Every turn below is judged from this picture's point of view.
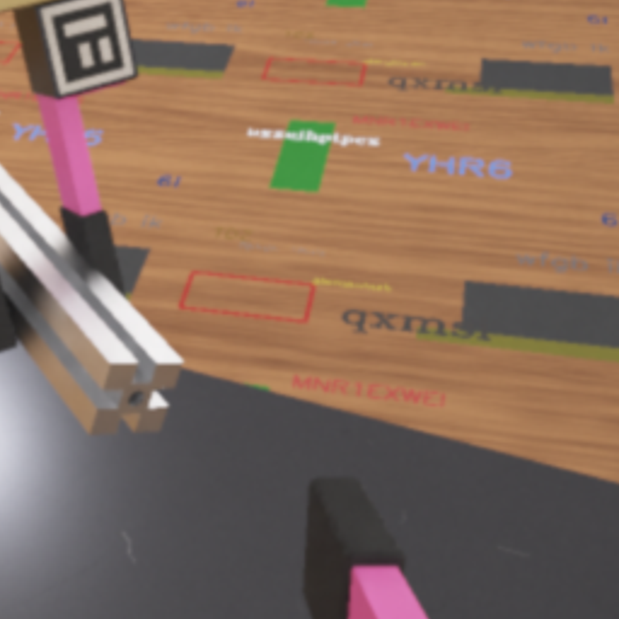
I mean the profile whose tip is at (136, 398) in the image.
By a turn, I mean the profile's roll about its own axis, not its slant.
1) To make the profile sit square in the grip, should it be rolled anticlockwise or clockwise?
Anticlockwise
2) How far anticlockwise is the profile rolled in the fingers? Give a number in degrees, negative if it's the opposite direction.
-23
